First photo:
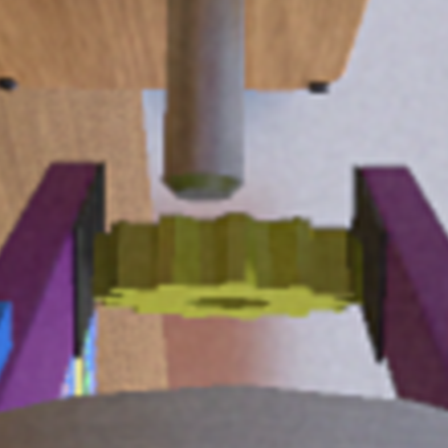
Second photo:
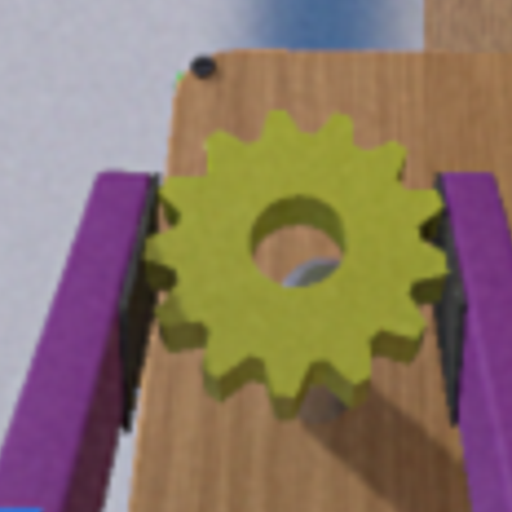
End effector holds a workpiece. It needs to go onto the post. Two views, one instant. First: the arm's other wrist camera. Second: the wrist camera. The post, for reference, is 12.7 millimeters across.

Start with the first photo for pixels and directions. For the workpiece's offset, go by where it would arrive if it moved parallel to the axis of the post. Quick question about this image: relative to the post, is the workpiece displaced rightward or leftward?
It's displaced rightward.
